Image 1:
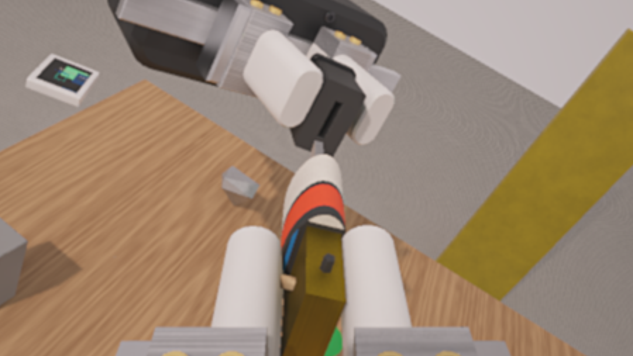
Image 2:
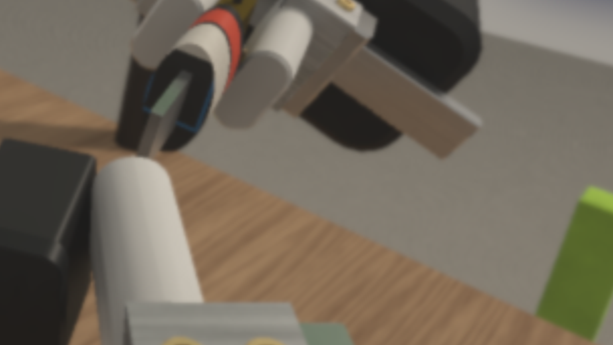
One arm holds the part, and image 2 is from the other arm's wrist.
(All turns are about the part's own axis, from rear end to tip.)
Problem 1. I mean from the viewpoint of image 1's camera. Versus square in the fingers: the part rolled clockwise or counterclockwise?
Clockwise
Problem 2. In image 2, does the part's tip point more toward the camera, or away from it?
Toward
